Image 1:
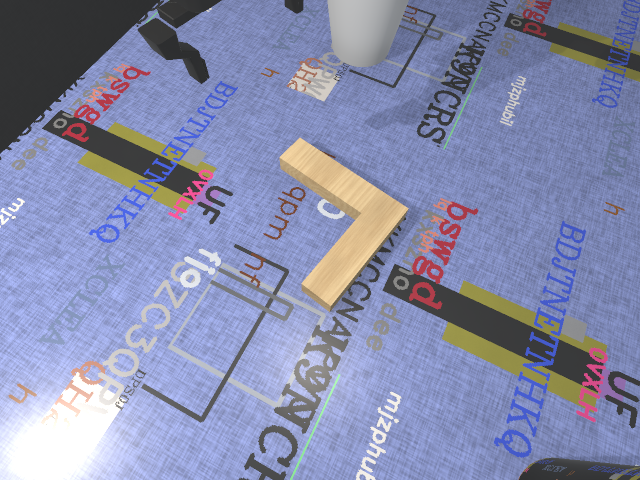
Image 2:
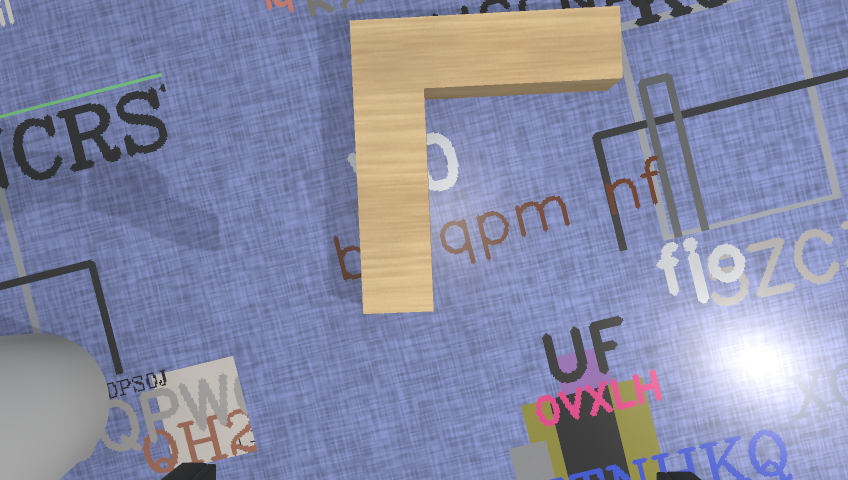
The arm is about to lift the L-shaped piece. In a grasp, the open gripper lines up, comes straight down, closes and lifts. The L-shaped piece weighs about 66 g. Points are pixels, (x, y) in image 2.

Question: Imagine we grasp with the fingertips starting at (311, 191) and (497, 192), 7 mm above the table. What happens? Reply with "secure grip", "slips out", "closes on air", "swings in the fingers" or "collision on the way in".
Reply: secure grip
